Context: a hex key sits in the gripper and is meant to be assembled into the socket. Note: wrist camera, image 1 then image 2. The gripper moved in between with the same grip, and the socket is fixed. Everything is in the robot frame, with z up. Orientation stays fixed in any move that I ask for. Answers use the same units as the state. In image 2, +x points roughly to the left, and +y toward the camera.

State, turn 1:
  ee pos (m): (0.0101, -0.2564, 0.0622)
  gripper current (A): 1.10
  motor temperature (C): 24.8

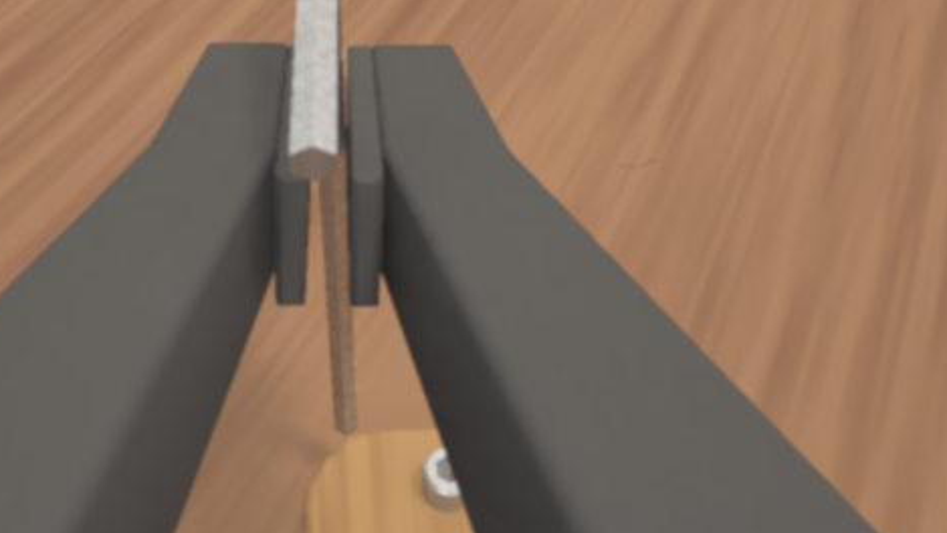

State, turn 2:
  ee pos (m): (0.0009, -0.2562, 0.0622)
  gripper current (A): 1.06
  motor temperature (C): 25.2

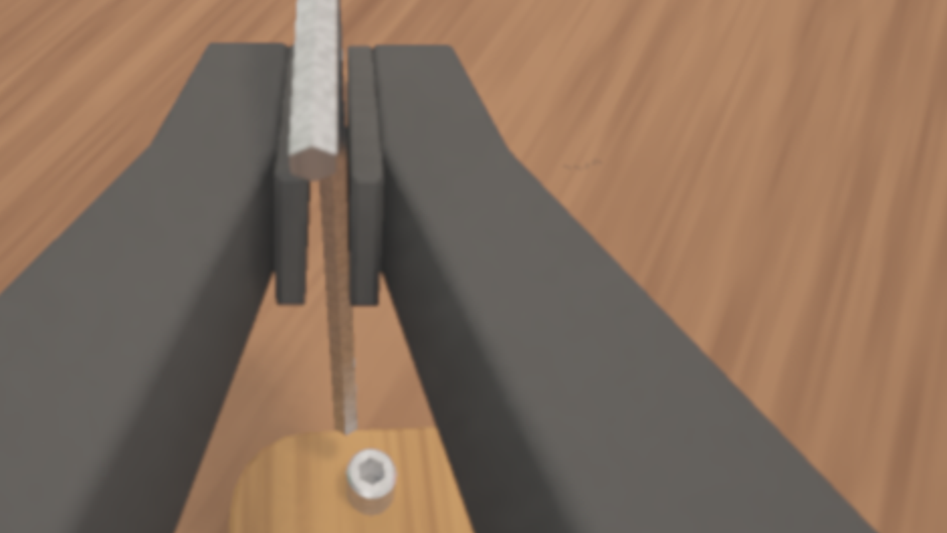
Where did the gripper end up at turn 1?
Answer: (0.0101, -0.2564, 0.0622)
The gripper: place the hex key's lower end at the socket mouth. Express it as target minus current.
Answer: (-0.0029, 0.0042, -0.0033)
